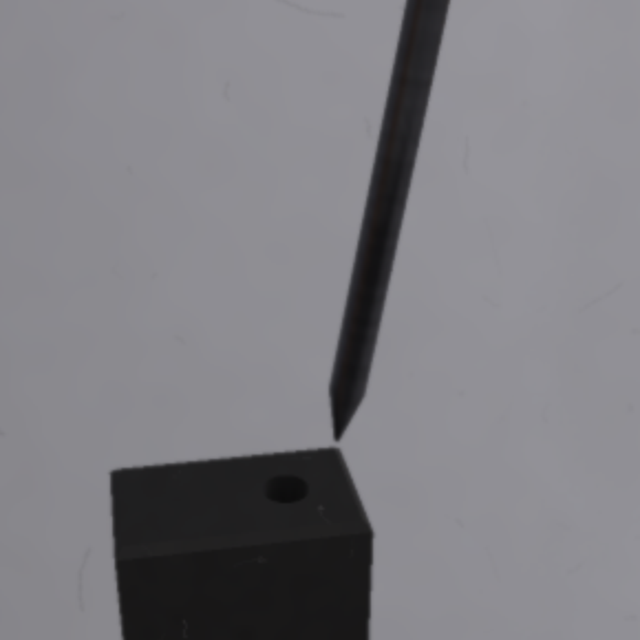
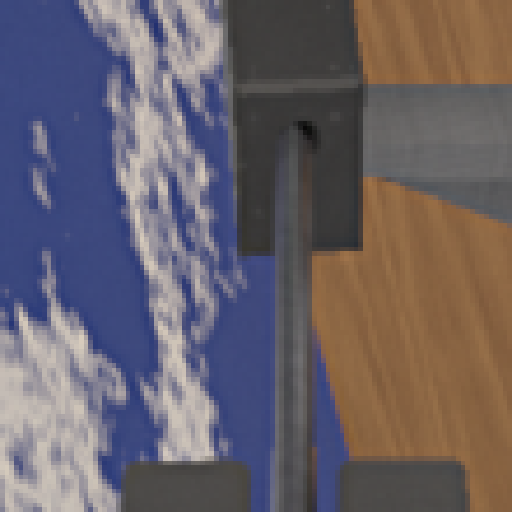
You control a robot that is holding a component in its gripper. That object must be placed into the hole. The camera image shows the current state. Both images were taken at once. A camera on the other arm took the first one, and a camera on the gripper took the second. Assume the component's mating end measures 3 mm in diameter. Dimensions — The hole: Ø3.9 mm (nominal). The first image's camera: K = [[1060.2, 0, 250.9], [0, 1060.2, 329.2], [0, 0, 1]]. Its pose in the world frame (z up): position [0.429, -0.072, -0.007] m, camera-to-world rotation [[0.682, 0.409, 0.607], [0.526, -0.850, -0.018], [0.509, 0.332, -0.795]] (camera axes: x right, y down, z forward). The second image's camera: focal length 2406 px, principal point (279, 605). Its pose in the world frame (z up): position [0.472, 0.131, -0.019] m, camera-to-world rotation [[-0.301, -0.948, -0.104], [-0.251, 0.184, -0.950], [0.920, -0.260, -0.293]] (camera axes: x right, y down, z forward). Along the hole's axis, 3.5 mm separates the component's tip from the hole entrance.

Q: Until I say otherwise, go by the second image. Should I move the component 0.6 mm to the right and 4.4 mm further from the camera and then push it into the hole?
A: Not yet. Tilt the component's rear end 3° to the right and 11° further from the camera, pivoting on its tip. Then make that move, and push it straight in.
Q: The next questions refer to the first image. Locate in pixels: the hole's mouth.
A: (285, 488)
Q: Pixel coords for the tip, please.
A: (336, 440)
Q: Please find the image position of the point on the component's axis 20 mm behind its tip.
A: (386, 203)
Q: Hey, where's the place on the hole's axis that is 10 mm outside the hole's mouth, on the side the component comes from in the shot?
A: (285, 382)
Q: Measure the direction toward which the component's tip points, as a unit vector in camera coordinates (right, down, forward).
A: [-0.15, 0.91, 0.37]
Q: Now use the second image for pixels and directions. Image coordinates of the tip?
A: (292, 123)
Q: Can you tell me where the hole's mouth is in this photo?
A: (301, 138)
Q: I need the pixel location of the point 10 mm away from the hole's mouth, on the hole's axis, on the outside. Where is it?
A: (309, 209)
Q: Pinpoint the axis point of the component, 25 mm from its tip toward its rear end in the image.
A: (293, 266)
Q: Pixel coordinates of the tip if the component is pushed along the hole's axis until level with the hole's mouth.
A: (289, 99)
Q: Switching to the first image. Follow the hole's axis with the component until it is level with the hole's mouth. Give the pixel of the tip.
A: (335, 476)
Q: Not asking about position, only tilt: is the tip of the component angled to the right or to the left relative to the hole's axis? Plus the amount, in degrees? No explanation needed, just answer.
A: 10° left
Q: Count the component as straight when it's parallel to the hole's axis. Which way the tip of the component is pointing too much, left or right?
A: It points too much to the left.
